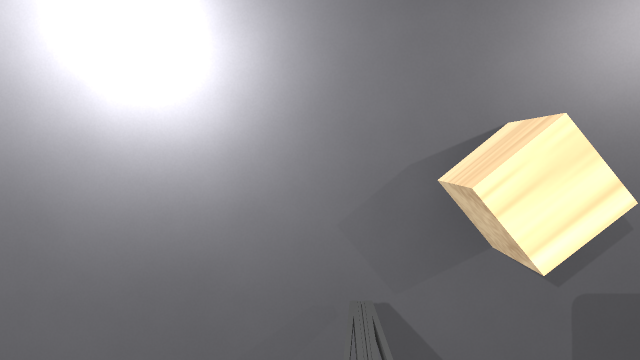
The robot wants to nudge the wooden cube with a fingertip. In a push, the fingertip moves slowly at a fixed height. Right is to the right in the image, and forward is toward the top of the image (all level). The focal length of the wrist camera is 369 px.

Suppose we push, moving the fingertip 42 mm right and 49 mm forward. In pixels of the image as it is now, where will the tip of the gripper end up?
[495, 155]

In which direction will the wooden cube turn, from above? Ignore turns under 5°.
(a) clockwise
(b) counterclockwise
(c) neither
a
